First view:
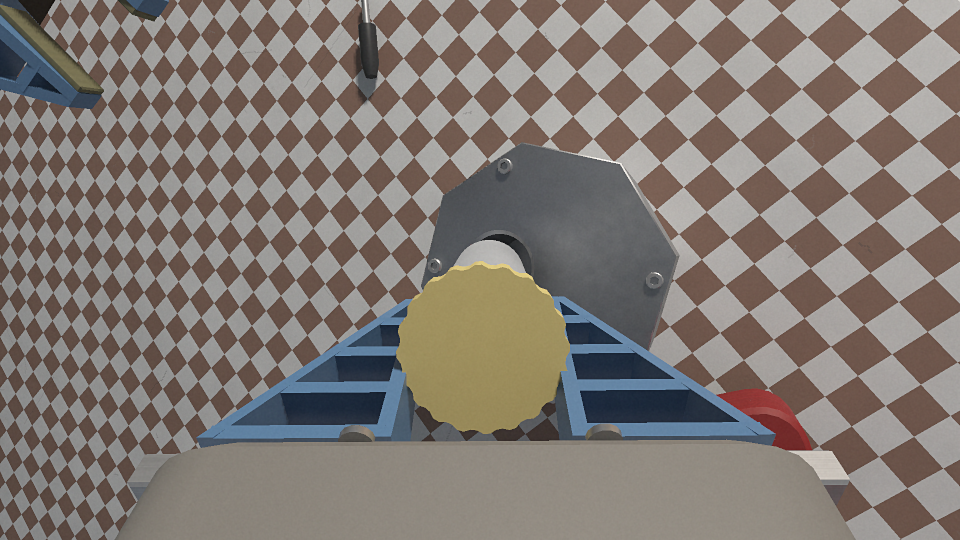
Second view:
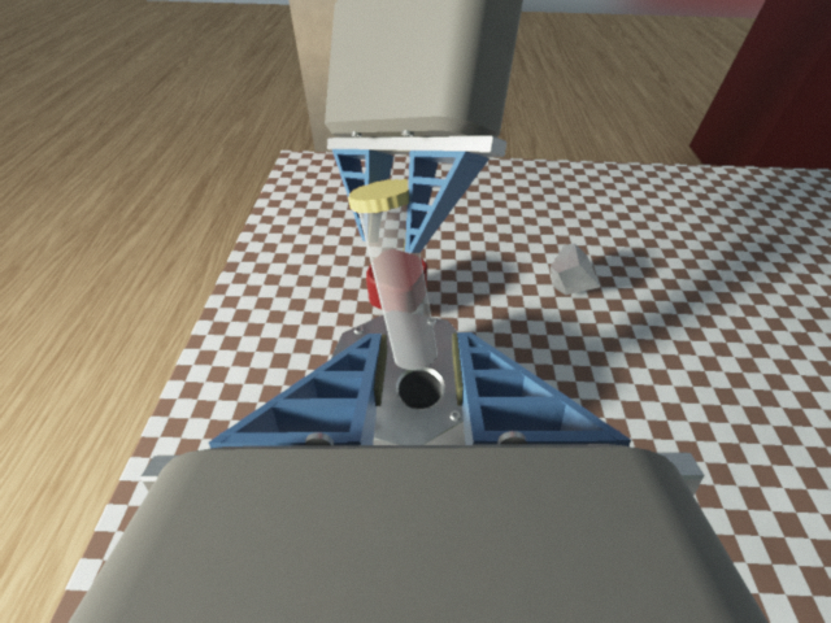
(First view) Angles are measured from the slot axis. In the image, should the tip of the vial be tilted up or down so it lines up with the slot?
down

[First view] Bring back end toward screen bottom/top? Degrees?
Toward screen top, 7.6°

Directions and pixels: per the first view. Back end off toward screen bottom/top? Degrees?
Toward screen bottom, 7.6°

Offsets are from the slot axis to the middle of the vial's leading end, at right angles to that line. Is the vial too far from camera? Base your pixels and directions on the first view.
No

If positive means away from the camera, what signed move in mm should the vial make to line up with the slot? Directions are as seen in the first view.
+5.2 mm

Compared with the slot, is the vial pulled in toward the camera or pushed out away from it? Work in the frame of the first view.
Pulled in

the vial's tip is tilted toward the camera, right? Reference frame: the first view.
no

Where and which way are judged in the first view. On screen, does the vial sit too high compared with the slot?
No

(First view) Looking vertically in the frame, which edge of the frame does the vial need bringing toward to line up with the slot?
The top edge
